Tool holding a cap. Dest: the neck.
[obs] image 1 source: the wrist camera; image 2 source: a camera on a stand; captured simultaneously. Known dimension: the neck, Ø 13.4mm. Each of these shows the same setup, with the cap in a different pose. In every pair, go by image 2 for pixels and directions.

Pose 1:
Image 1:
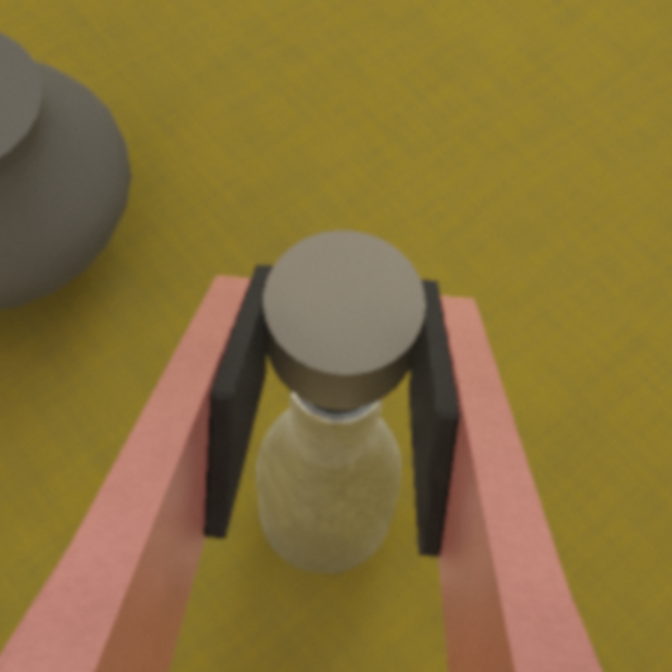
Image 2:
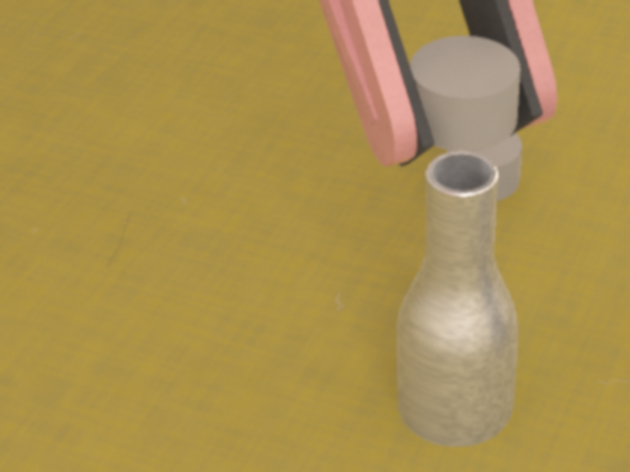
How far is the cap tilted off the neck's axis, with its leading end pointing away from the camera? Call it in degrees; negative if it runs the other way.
0

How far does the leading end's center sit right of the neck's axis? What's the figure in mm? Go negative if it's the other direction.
0.0

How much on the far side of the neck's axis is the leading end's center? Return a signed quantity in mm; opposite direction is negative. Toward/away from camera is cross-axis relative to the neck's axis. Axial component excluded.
0.0
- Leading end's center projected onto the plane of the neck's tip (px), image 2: (462,172)
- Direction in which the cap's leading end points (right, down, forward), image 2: [-0.02, 0.70, 0.71]

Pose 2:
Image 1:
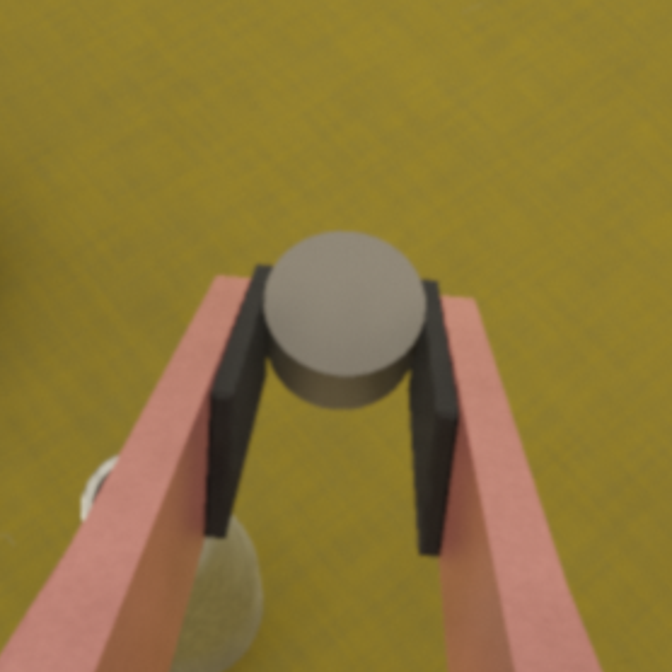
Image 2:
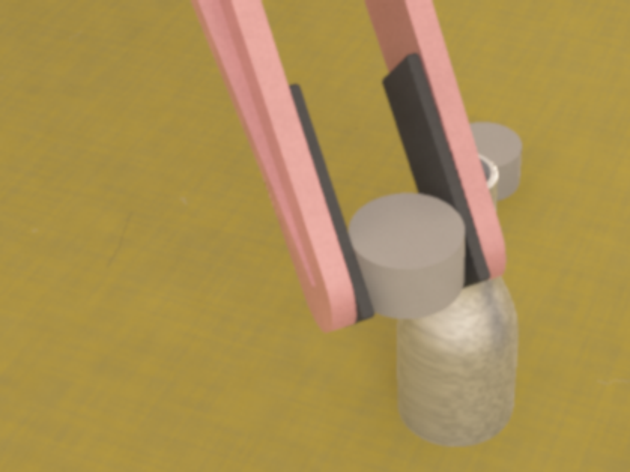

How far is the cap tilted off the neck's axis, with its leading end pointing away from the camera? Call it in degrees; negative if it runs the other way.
0

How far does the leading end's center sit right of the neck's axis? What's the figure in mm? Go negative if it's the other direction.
-9.5

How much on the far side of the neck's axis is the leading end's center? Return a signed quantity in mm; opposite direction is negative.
-30.7
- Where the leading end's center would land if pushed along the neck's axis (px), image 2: (407,282)
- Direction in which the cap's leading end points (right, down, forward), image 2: [-0.01, 0.70, 0.72]
